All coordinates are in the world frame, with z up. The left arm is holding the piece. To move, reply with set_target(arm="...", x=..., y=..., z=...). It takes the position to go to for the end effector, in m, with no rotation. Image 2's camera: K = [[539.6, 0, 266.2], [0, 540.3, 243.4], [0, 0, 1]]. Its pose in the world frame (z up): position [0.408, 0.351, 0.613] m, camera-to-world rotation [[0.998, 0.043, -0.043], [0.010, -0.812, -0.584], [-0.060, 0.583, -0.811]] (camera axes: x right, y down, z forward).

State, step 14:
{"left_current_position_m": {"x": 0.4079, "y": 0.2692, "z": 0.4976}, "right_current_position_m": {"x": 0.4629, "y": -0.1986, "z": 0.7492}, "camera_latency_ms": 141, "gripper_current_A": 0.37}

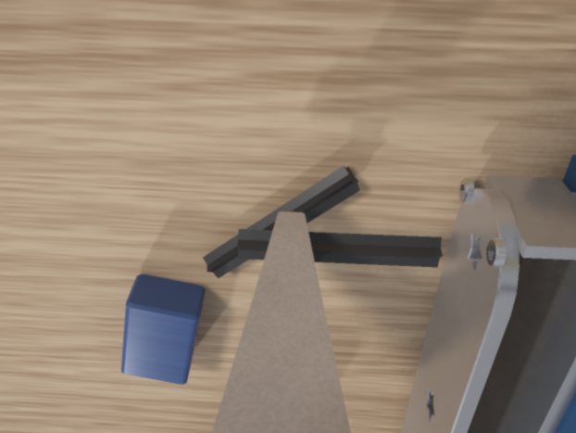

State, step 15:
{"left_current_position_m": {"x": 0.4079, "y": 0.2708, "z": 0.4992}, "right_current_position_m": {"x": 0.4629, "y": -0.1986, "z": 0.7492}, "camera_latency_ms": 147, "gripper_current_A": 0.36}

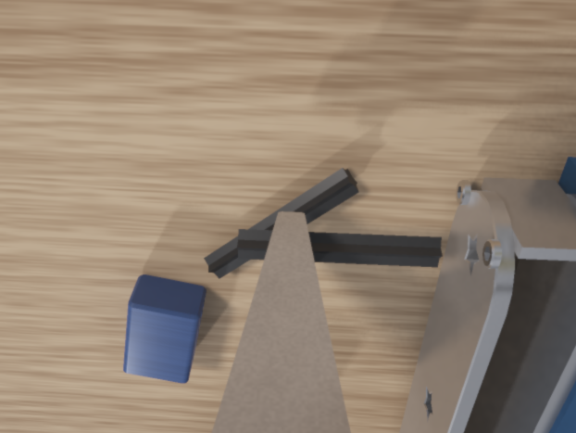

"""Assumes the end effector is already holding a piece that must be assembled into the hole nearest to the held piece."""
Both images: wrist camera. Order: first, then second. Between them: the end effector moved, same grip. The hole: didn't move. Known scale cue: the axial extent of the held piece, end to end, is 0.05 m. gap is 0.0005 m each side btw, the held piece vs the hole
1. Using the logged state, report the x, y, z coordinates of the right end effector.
{"x": 0.4629, "y": -0.1986, "z": 0.7492}
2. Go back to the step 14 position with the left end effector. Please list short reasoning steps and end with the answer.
Now at {"x": 0.4079, "y": 0.2708, "z": 0.4992}
Move by {"x": 0.0000, "y": -0.0016, "z": -0.0016}
x: 0.4079 + 0.0000 = 0.4079
y: 0.2708 - 0.0016 = 0.2692
z: 0.4992 - 0.0016 = 0.4976
Final answer: set_target(arm="left", x=0.4079, y=0.2692, z=0.4976)
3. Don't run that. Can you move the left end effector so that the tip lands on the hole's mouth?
set_target(arm="left", x=0.4160, y=0.2708, z=0.4995)
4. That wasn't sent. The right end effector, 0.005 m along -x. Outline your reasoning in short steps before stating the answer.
Now at {"x": 0.4629, "y": -0.1986, "z": 0.7492}
Move by {"x": -0.0050, "y": 0.0000, "z": 0.0000}
x: 0.4629 - 0.0050 = 0.4579
y: -0.1986 + 0.0000 = -0.1986
z: 0.7492 + 0.0000 = 0.7492
Final answer: set_target(arm="right", x=0.4579, y=-0.1986, z=0.7492)
